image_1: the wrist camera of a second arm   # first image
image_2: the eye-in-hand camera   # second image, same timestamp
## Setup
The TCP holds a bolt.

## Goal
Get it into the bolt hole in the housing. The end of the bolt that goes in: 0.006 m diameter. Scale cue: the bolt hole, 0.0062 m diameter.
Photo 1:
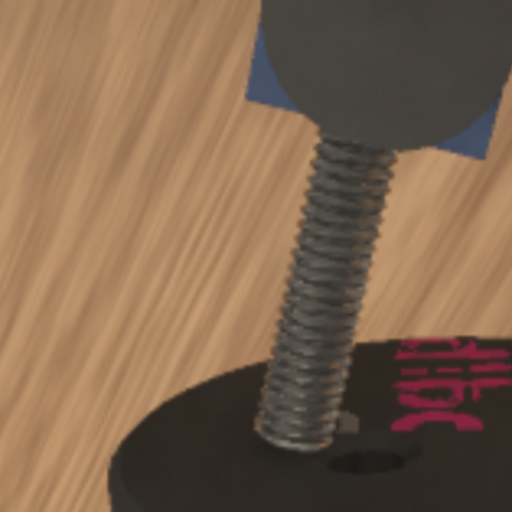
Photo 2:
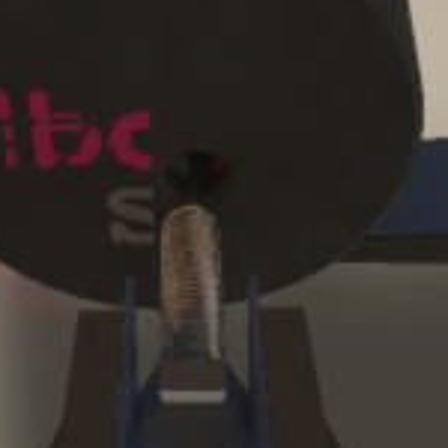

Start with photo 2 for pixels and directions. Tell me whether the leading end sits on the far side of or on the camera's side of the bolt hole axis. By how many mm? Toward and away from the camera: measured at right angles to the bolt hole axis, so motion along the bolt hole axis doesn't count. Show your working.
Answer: Photo 2: leading end at (190, 230), bolt hole at (195, 181)
Photo 1: leading end at (292, 435), bolt hole at (366, 452)
Let g be the gap along the axis, d the offset away from photo 2's camera, and s the offset to the right in photo 2
s ≈ -0.5 mm
In photo 2 it looks 5.0 mm out along the axis: 0.66 g + 0.75 d = 5.0
In photo 1 it looks 1.5 mm out along the axis: 0.93 g + 0.02 d - 0.37 s = 1.5
Solving: g = 1.3 mm, d = 5.5 mm
Answer: Far side, 5.5 mm
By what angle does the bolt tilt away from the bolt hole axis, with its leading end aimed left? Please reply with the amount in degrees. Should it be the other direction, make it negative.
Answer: 1
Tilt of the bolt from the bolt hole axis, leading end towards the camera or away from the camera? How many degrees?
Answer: Away, 16°
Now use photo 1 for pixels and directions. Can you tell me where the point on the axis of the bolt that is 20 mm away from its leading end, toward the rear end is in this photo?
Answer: (351, 172)
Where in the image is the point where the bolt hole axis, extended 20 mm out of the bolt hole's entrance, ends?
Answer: (353, 181)
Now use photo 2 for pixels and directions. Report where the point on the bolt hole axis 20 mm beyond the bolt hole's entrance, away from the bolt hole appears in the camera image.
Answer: (194, 326)
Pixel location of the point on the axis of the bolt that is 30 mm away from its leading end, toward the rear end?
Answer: (192, 393)
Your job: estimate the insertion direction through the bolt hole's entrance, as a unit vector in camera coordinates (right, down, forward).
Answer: [0.01, -0.73, 0.69]
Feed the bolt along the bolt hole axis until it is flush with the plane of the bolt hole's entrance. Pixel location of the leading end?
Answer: (190, 221)
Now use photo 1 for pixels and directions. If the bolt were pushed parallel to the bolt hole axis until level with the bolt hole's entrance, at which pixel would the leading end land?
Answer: (293, 451)
